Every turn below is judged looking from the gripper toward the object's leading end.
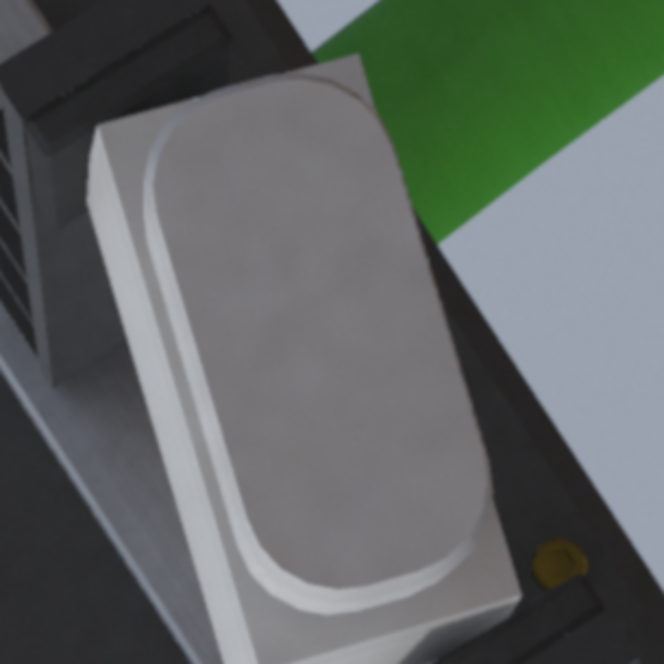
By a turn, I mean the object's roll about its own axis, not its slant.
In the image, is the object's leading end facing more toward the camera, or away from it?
toward
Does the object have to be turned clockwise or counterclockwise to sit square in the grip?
clockwise
